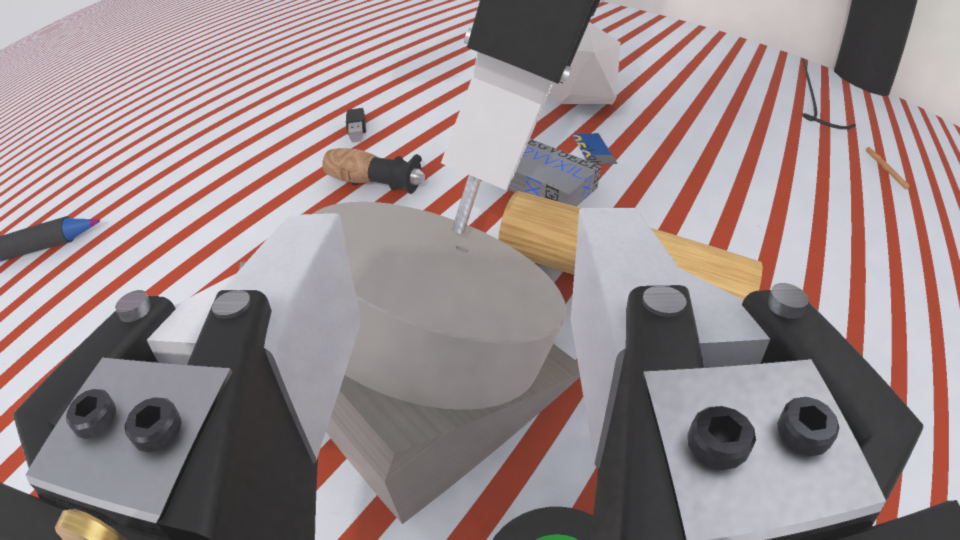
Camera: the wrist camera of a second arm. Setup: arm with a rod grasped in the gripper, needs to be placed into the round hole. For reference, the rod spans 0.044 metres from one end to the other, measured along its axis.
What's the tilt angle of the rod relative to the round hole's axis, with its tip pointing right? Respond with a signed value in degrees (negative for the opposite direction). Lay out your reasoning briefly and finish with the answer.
Tip at (457, 231)
10 mm back along its center line: (466, 202)
If it were straight, that would be at (467, 204)
The difference has a component of 1.4 px left
At about 3.11 px/mm, that's 1.4 / 3.11 = 0.5 mm
Its tail end leans asin(0.5 / 10) = 3° that way, so its tip points right
Answer: 3
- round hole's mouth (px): (462, 249)
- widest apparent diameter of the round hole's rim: 14 px
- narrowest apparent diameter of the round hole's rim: 5 px
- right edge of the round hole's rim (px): (468, 251)
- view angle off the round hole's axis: 70°
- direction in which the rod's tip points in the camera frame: [-0.30, 0.91, 0.27]
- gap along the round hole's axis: 5.0 mm
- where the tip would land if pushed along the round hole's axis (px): (452, 245)
